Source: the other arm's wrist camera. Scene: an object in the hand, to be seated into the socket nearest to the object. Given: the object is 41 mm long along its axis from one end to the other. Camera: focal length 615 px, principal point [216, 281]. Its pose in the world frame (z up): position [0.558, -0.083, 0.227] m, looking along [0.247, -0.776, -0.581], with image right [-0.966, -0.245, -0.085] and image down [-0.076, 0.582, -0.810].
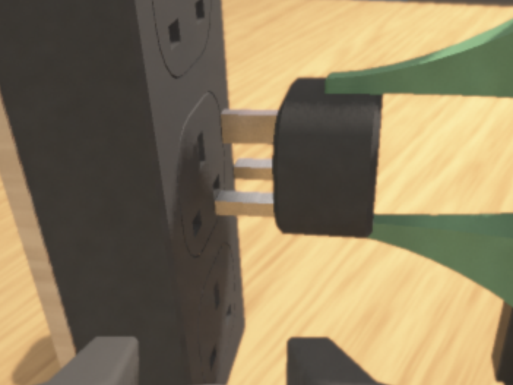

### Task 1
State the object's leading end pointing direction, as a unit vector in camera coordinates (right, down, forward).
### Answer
[-0.97, -0.08, 0.25]
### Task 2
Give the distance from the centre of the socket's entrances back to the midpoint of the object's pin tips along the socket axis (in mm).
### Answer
6.1 mm
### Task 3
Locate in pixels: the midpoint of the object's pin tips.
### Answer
[223, 152]
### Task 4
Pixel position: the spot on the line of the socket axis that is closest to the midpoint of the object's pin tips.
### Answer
[225, 175]
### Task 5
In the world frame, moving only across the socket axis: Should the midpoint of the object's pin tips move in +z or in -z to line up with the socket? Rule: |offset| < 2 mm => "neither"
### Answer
-z
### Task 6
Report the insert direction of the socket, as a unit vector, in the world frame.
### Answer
[1.00, 0.00, 0.00]
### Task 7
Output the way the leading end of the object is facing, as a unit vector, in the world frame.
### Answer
[1.00, 0.00, 0.00]
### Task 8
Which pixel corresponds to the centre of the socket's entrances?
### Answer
[204, 174]
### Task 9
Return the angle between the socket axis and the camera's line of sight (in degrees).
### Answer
74°
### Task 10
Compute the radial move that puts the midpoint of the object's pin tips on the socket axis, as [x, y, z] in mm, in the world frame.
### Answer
[0.0, 0.4, -6.5]
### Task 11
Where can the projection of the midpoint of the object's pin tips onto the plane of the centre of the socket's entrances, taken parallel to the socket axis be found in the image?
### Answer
[202, 152]
